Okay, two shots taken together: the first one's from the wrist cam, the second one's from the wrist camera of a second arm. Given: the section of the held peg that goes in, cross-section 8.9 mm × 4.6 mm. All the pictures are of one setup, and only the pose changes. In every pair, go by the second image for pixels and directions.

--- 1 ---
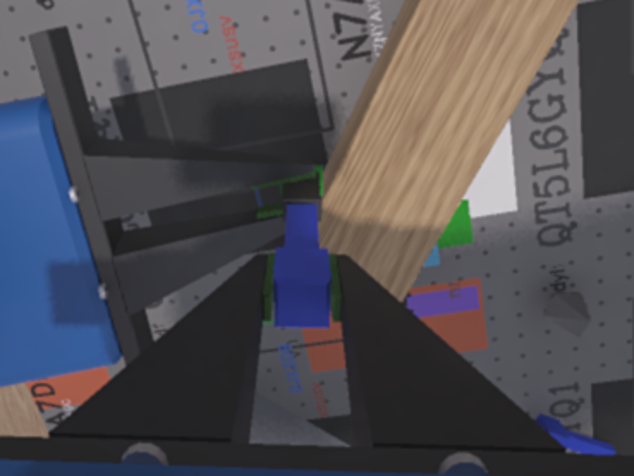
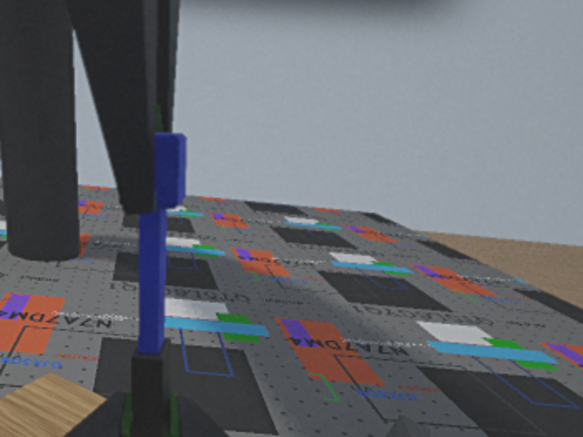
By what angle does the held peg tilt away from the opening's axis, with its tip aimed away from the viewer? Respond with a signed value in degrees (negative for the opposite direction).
0

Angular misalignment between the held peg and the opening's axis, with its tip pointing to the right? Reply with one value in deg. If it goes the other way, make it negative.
0

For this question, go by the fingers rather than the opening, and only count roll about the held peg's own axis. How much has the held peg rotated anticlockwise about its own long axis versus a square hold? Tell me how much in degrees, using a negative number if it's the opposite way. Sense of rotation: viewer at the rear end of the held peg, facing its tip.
0

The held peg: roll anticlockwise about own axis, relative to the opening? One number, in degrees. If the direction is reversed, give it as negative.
0

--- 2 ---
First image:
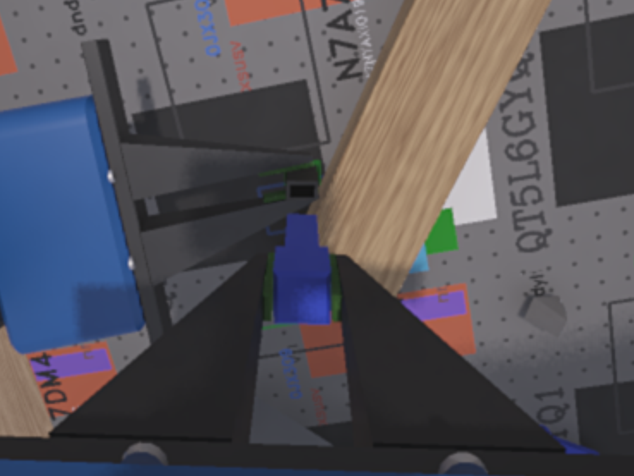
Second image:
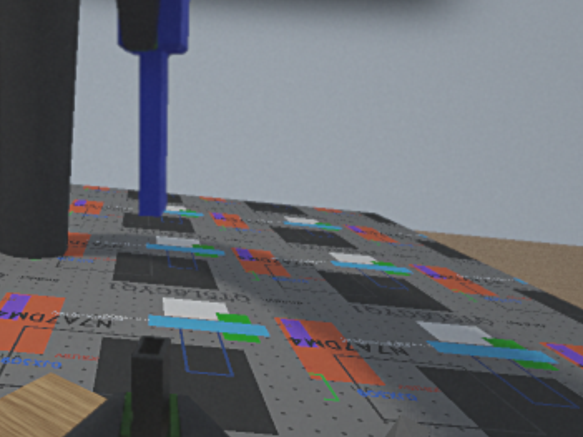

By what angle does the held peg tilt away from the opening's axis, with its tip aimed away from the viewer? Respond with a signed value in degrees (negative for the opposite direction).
0

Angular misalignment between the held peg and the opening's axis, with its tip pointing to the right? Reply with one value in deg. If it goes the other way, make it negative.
0

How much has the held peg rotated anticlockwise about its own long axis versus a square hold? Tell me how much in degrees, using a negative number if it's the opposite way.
0

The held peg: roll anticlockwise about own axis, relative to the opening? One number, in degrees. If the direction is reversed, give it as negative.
0
